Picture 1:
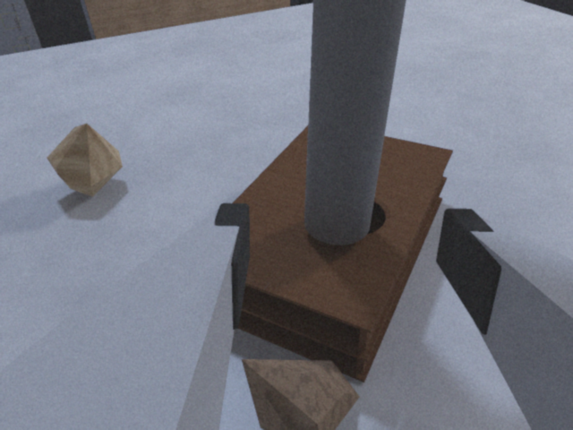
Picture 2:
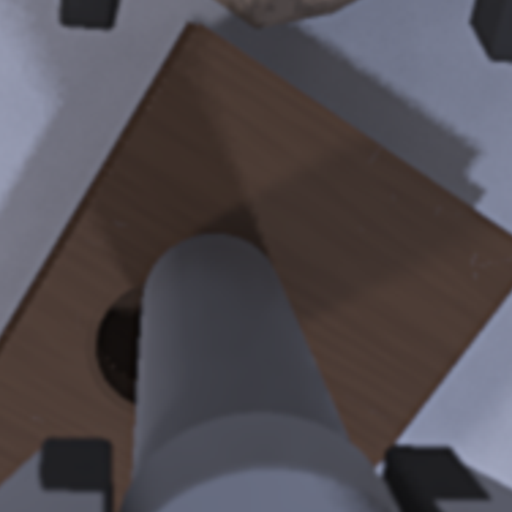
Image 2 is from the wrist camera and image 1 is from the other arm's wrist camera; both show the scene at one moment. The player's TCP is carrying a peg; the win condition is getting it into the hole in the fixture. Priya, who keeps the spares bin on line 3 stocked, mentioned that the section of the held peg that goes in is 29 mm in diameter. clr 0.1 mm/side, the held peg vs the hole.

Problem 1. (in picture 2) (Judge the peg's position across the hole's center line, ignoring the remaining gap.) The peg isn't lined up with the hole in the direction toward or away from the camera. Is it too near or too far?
Too near

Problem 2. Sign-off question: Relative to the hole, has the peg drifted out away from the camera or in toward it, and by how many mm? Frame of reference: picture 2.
In toward the camera, 8.0 mm

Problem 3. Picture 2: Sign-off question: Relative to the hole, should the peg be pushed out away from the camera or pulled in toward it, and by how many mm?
Out away from the camera, 8.0 mm

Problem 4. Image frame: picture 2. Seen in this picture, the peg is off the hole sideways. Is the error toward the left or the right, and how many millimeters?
Toward the right, 12.9 mm

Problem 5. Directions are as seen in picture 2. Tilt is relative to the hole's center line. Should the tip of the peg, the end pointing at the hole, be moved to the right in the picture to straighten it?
No

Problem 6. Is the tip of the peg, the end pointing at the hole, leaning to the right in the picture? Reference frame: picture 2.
Yes
